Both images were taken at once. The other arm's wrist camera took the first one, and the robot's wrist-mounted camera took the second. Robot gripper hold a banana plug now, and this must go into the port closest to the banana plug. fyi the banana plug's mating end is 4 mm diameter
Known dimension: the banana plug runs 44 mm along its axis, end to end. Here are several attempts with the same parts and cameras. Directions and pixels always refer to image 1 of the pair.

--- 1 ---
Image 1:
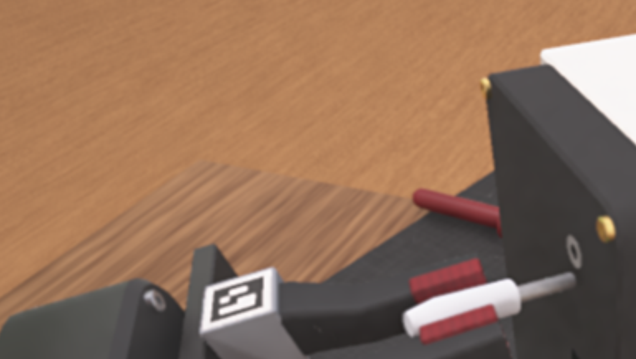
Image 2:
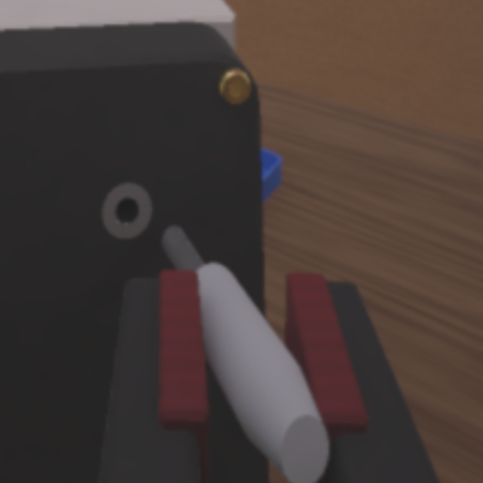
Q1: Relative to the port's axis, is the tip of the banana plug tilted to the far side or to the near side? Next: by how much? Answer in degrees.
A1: 12° to the far side
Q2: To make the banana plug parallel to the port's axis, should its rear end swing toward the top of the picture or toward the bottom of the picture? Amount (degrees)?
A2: 1° down
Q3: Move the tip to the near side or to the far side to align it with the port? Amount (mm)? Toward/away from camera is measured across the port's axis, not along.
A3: 4 mm to the far side
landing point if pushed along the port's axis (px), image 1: [586, 275]
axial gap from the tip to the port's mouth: 4 mm

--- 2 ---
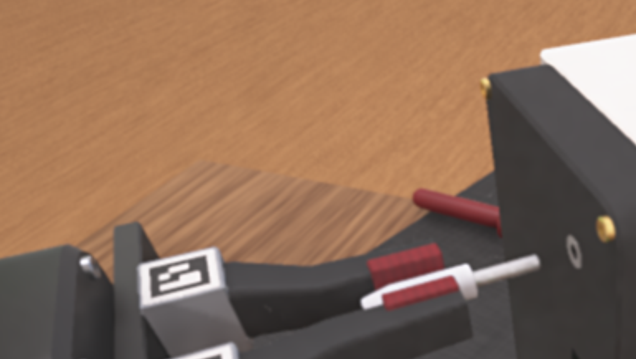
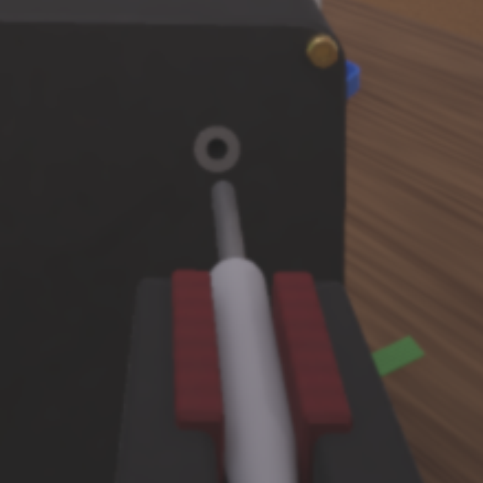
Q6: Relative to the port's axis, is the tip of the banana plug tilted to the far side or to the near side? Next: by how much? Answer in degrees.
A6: 0°
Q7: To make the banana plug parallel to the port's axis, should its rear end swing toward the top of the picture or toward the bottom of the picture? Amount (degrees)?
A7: 0°
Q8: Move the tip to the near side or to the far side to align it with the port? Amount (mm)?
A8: 0 mm
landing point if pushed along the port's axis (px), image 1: [574, 251]
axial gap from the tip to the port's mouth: 10 mm
